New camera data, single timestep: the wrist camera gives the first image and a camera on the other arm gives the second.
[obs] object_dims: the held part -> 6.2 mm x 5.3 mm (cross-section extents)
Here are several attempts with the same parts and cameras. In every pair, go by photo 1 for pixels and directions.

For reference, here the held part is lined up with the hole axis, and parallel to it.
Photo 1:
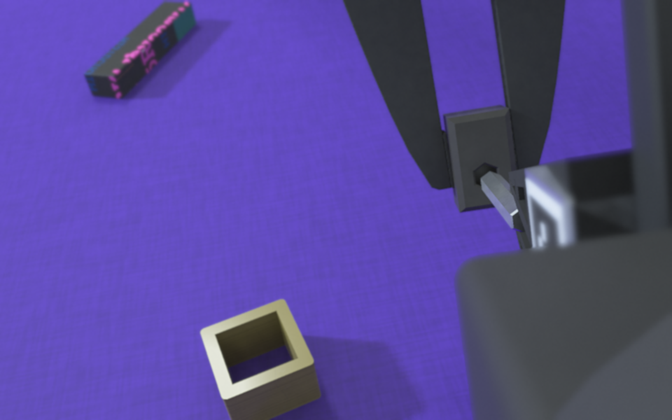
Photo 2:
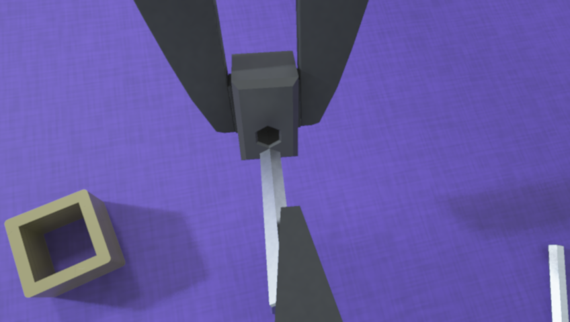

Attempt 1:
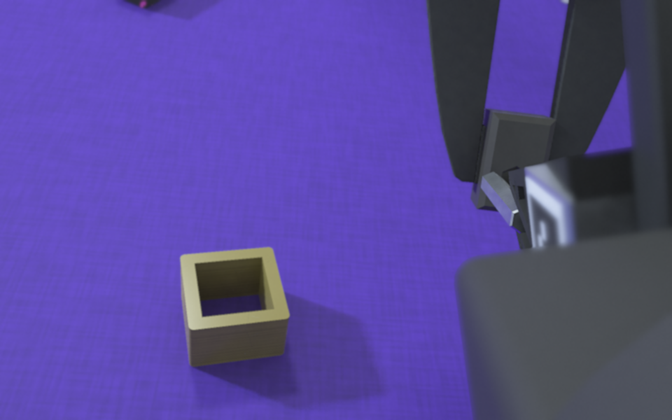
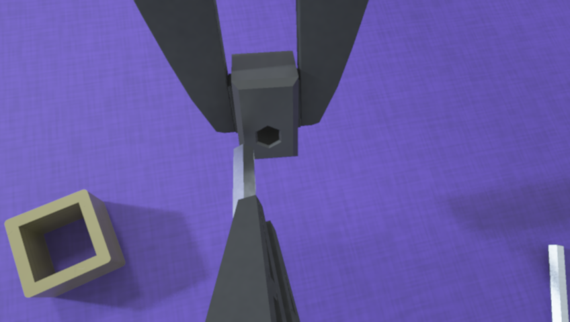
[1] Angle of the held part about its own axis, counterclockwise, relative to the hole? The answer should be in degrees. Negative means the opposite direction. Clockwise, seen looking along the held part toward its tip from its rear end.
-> 0.4

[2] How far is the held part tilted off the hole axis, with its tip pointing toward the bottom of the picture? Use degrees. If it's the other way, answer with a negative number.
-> 0.0

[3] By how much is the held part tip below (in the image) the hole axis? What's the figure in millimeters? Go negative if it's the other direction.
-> -0.3
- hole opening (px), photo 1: (514, 180)
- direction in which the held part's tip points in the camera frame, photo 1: [0.07, -0.22, 0.97]

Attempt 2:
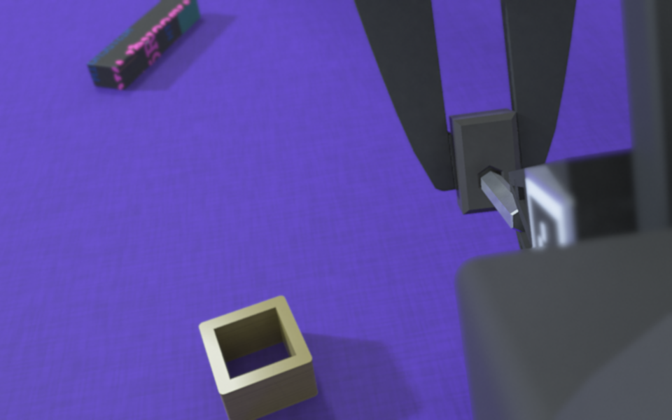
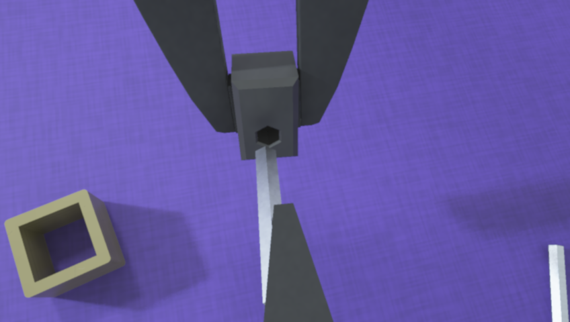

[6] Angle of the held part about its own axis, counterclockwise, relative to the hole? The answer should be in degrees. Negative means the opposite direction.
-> -1.6

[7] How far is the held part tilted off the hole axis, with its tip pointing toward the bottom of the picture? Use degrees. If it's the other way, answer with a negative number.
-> 0.0

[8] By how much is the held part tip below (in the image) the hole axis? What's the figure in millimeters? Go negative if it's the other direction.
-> -0.8
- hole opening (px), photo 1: (490, 179)
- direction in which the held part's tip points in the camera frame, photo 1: [0.06, -0.22, 0.97]

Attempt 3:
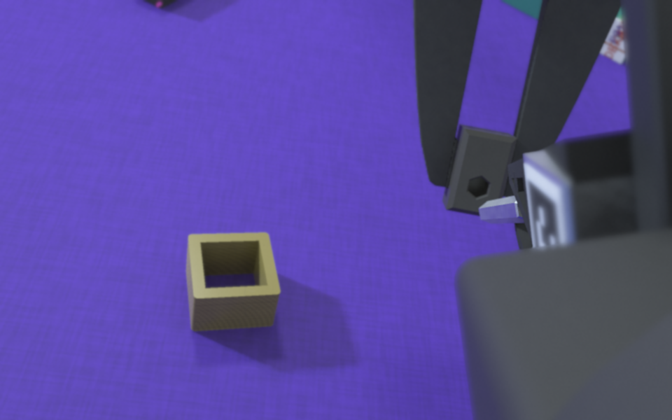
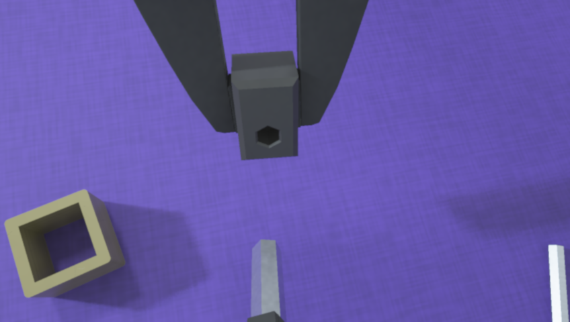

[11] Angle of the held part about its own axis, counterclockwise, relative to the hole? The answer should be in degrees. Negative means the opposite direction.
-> 19.9

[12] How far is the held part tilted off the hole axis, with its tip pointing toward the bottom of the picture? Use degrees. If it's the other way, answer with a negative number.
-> 14.5

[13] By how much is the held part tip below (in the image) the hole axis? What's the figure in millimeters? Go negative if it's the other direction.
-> -0.4
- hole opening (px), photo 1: (478, 187)
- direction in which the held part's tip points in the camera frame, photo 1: [0.03, 0.03, 1.00]
